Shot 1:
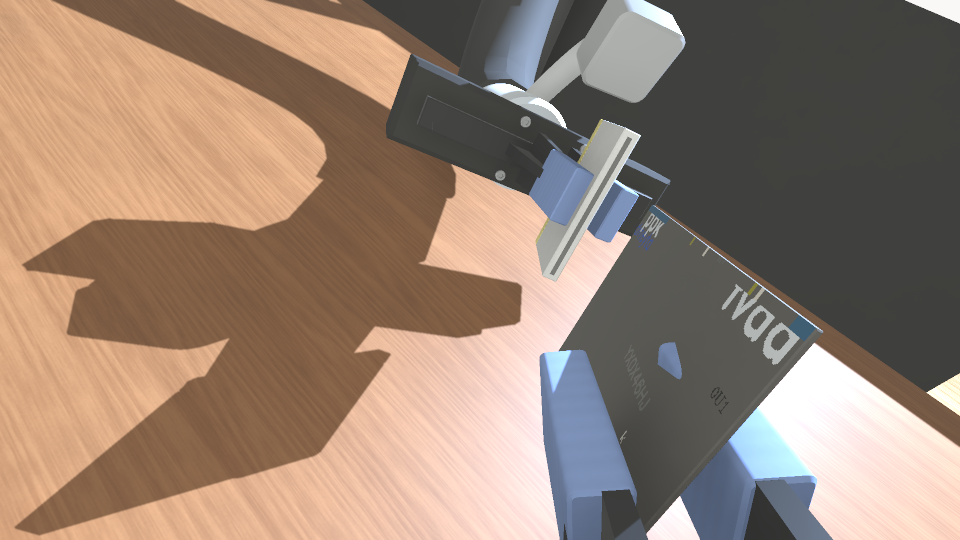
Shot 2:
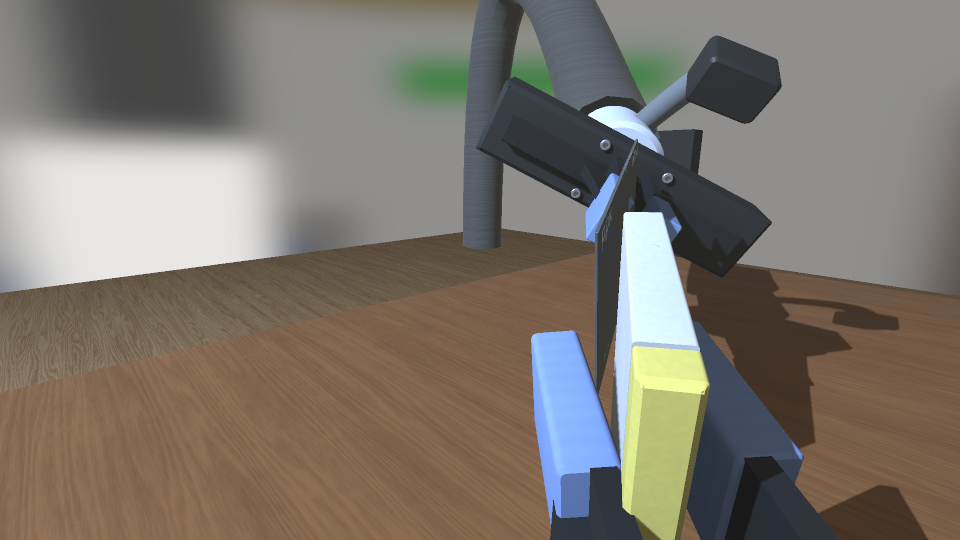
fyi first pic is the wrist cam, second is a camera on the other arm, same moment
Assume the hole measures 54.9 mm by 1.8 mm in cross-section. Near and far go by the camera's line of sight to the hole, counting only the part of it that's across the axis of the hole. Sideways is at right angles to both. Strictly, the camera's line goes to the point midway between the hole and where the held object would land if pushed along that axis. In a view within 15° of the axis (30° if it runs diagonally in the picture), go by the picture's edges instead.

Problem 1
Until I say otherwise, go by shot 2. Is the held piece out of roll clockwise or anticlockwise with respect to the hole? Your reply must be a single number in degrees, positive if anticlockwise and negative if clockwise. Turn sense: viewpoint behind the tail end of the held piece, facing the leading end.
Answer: -1

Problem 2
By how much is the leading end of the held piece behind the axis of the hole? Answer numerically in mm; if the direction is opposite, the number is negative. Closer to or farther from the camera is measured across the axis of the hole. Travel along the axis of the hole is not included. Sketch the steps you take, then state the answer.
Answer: Shot 2: leading end at (596, 324), hole at (631, 356)
Shot 1: leading end at (603, 282), hole at (588, 210)
Let g be the gap along the axis, d the offset away from shot 2's camera, and s the offset to the right in shot 2
s ≈ -7.5 mm
In shot 2 it looks 8.3 mm out along the axis: 0.62 g - 0.78 d - 0.05 s = 8.3
In shot 1 it looks -8.2 mm across the axis (right is positive): -0.9 d - 0.44 s = -8.2
Solving: g = 28.9 mm, d = 12.8 mm
Answer: 12.8

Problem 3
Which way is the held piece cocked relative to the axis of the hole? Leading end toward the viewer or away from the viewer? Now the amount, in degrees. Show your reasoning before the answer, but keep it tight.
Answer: Leading end at (596, 324)
50 mm back along its center line: (622, 242)
If it were straight, that would be at (600, 246)
The difference has a component of 4.3 px toward the viewer
At about 2.55 px/mm, that's 4.3 / 2.55 = 1.7 mm
Its tail end leans asin(1.7 / 50) = 2° that way, so its leading end points away from the viewer
Answer: away, 2°

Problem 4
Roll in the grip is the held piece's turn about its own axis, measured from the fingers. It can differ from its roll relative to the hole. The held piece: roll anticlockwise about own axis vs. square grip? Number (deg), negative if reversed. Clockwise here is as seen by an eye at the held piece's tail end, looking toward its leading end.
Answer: -32

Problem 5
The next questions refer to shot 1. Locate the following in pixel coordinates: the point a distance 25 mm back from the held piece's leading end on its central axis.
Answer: (613, 314)

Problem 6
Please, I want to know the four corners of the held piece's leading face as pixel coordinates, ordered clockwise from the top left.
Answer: (649, 208), (652, 210), (563, 348), (560, 347)

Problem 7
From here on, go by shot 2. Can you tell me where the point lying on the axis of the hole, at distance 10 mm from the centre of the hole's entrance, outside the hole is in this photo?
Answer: (629, 327)

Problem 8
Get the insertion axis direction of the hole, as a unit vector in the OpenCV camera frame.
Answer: [-0.25, 0.46, -0.85]

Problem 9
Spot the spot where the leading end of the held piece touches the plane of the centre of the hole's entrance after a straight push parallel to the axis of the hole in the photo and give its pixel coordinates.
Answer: (591, 403)

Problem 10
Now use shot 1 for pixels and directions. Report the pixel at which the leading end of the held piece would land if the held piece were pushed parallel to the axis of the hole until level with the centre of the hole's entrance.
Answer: (586, 250)

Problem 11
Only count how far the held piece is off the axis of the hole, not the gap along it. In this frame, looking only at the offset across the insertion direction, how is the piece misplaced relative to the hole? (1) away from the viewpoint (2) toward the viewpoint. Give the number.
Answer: 1

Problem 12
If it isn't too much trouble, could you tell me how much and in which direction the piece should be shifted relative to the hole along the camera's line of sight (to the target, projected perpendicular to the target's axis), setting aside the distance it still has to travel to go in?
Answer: 13.0 mm toward the camera

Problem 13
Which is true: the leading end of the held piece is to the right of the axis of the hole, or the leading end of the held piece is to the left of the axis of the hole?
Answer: left

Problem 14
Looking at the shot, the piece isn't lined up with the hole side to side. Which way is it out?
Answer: Left
